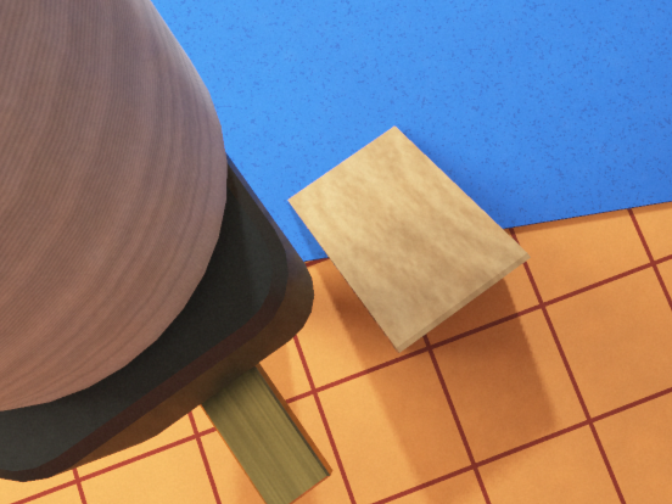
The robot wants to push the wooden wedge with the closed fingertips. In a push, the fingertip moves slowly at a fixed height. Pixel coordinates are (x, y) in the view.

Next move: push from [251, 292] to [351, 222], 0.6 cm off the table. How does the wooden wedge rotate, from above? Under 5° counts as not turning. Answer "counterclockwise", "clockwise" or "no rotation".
clockwise
